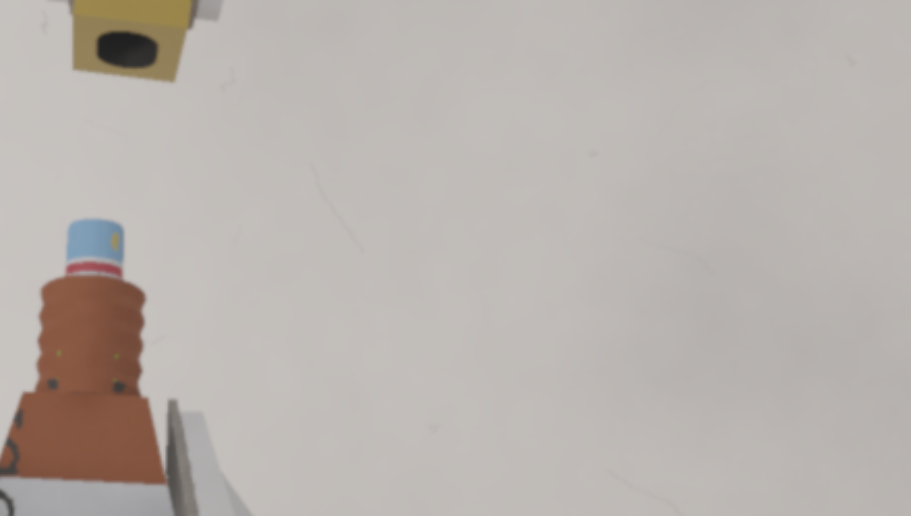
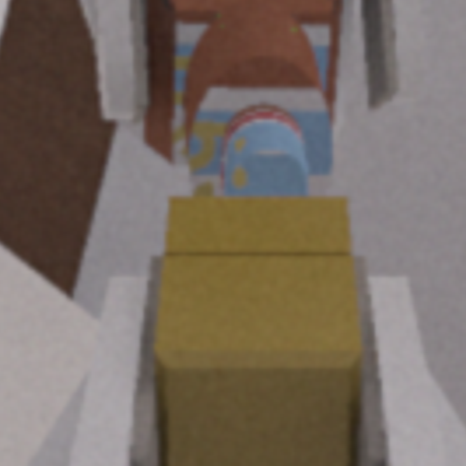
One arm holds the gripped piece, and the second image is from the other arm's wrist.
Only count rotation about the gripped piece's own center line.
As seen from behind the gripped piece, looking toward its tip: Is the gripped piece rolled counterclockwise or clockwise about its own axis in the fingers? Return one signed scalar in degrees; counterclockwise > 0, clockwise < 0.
2
